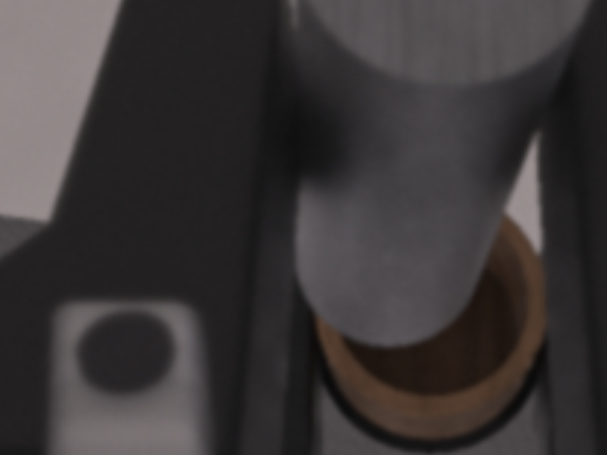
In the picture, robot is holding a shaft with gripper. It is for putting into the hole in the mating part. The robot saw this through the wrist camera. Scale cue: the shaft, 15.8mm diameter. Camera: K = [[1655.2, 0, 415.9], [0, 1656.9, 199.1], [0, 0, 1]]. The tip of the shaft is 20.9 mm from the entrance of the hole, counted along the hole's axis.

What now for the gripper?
Swing the shaft's back end 4° left and 3° down in the image, pivoting on its tip. Move the shaft 3.9 mm right. Then push it straight in.
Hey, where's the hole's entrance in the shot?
[431, 298]
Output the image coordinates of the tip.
[388, 255]
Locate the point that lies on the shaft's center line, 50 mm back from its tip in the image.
[433, 17]
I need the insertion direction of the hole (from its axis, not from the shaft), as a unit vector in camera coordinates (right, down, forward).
[0.00, 0.24, 0.97]
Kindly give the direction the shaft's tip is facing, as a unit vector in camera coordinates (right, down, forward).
[-0.07, 0.30, 0.95]
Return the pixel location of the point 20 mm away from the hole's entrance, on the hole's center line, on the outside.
[433, 255]
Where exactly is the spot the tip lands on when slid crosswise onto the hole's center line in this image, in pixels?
[433, 252]
